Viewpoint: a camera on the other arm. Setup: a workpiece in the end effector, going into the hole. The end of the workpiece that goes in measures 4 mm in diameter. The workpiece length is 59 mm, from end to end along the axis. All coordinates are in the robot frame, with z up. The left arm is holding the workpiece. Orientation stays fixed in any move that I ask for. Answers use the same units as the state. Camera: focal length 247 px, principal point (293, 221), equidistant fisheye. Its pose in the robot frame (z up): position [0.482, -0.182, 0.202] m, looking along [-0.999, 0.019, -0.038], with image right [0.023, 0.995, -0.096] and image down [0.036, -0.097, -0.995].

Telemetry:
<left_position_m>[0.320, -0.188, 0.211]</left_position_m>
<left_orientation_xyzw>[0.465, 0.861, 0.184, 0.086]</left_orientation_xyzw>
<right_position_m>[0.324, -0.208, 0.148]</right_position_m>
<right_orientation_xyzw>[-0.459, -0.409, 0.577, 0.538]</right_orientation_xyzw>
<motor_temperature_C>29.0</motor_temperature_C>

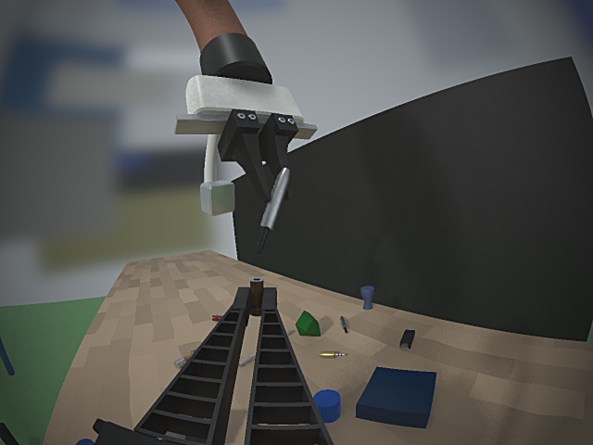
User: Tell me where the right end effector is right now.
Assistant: [0.324, -0.208, 0.148]
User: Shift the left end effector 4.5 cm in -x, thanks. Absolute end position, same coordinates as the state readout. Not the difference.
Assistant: [0.275, -0.188, 0.211]
